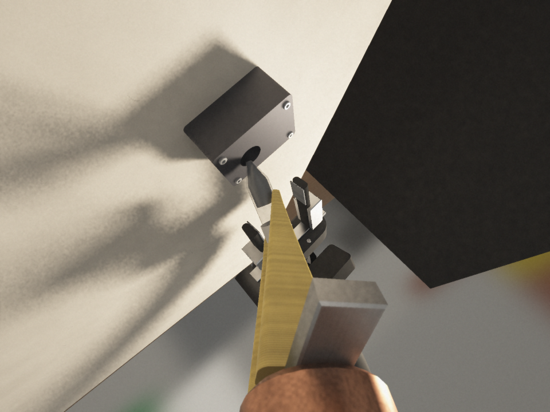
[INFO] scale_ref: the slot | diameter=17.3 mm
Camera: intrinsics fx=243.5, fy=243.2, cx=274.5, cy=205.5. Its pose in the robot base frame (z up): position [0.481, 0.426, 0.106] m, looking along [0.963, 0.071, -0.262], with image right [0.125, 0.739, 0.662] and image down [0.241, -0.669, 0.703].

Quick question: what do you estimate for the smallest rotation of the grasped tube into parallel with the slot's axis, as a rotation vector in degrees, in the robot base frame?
[-20, -22, 0]
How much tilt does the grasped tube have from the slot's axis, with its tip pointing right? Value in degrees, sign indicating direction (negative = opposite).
22
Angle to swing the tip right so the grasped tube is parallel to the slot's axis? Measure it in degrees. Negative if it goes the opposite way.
-22
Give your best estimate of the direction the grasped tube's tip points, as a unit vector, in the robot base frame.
[-0.37, 0.33, -0.87]
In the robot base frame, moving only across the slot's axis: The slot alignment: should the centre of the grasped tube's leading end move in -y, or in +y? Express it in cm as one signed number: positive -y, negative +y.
-0.34
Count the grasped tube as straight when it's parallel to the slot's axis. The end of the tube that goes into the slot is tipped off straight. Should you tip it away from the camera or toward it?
away
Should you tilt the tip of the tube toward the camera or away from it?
away
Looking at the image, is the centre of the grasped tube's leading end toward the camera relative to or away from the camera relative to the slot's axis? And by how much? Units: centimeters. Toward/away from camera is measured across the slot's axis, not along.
Toward, 0.15 cm
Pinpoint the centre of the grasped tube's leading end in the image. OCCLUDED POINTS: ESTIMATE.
(248, 161)
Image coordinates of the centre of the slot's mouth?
(250, 156)
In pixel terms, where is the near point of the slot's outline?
(246, 151)
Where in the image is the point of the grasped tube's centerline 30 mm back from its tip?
(266, 203)
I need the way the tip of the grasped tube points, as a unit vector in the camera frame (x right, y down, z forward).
[-0.38, -0.92, -0.11]
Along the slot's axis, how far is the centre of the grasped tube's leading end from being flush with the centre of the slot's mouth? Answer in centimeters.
0.24 cm
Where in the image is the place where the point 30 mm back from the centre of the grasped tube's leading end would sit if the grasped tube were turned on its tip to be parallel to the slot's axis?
(279, 192)
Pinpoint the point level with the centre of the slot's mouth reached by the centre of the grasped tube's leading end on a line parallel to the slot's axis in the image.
(246, 159)
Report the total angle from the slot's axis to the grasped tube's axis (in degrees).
30°
